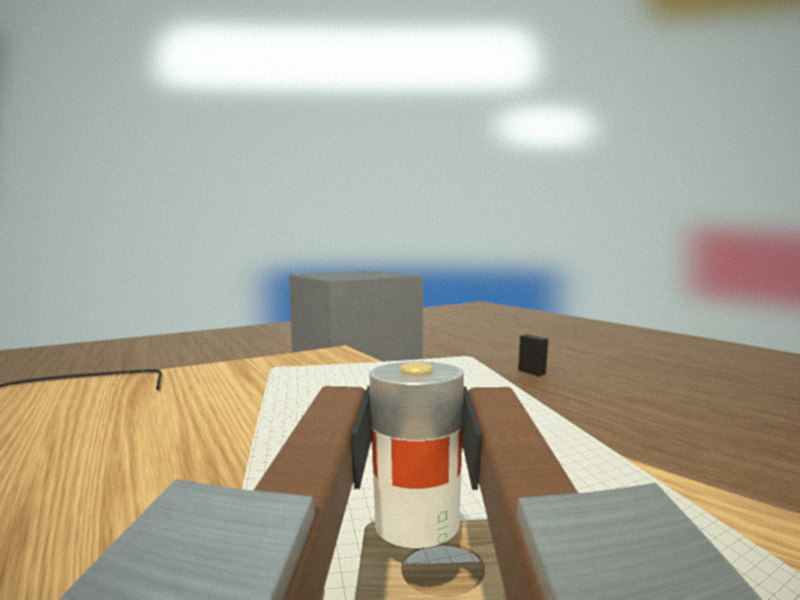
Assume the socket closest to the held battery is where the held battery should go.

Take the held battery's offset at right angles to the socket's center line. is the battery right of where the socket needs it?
no

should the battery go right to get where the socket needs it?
yes

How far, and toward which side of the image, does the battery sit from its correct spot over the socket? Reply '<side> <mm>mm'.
left 8.7mm

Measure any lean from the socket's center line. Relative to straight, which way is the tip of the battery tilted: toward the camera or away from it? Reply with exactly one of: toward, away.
toward

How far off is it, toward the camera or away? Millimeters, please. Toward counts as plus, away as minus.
-3.8 mm

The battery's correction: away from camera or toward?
Toward the camera.
